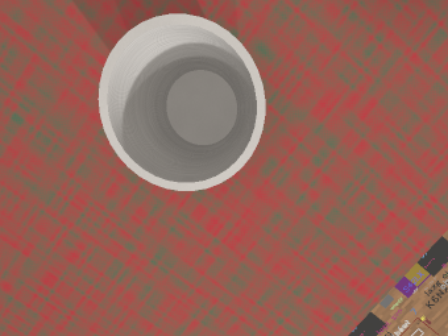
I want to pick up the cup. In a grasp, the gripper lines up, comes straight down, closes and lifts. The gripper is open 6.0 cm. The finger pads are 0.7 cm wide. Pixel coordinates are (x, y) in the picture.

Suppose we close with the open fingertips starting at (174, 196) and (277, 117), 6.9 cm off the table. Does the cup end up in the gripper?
No
